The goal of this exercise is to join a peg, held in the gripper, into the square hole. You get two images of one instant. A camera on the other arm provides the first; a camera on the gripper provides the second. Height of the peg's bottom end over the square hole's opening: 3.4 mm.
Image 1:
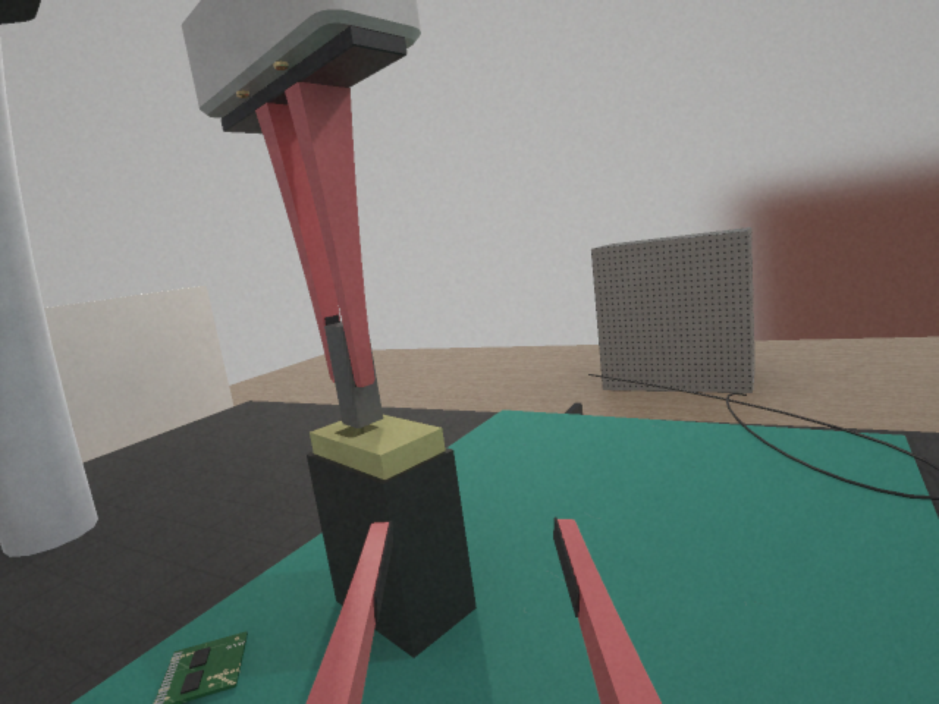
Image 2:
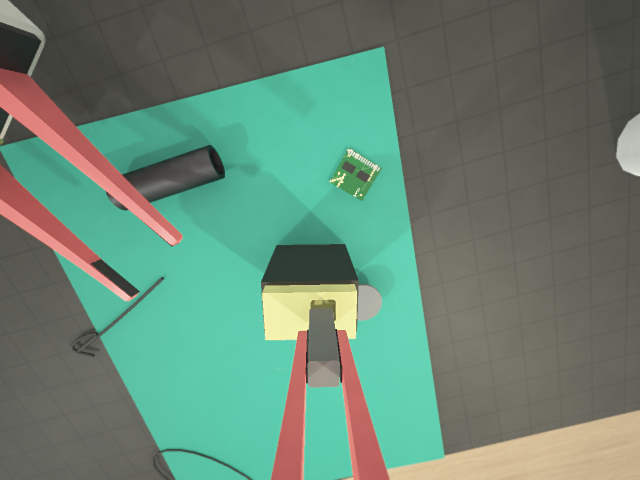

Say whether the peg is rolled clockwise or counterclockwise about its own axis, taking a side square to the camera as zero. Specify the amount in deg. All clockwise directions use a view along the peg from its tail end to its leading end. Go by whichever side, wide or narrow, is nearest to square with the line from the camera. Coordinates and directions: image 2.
2 degrees clockwise

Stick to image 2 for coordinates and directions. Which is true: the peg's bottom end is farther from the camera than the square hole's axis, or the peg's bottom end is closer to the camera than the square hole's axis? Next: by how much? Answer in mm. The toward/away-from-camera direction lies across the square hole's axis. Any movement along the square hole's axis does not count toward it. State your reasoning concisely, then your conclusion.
Image 2: leading end at [321, 318], square hole at [323, 311]
Image 1: leading end at [363, 421], square hole at [356, 430]
Let g be the gap along the axis, d the offset away from image 2's camera, and s the offset to the right in image 2
s ≈ -1.6 mm
In image 2 it looks 4.4 mm out along the axis: 0.51 g + 0.86 d + 0.01 s = 4.4
In image 1 it looks 3.4 mm out along the axis: 0.95 g + 0.16 d + 0.25 s = 3.4
Solving: g = 3.5 mm, d = 3.1 mm
=> 3.1 mm farther

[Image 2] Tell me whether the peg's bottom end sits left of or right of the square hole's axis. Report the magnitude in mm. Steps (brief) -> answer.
Leading end at [321, 318], square hole at [323, 311]
Gap along the axis ≈ 3.4 mm
Pushed straight in, it lands at [321, 315]
Its miss has a component of 2.6 px left
Scale that way ≈ 1.63 px/mm
Offset = 2.6 / 1.63 = 1.6 mm
=> 1.6 mm left
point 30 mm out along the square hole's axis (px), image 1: [345, 366]
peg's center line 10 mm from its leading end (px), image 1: [359, 400]
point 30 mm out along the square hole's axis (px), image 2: [325, 342]
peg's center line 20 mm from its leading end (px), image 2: [322, 339]
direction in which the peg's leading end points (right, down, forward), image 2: [-0.02, -0.28, 0.96]
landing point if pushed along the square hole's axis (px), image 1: [364, 428]
